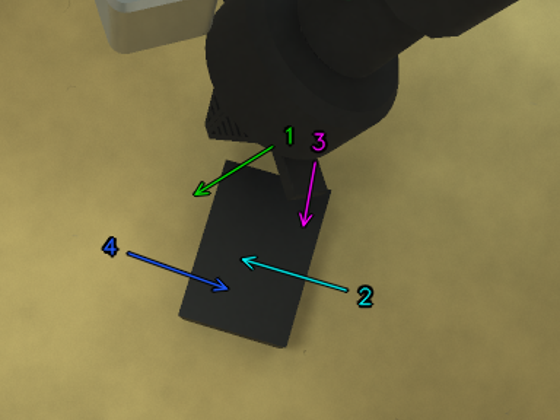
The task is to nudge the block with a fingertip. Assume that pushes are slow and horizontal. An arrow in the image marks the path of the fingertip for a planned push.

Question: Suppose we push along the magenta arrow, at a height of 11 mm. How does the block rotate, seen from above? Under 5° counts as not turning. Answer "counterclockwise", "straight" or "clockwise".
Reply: clockwise
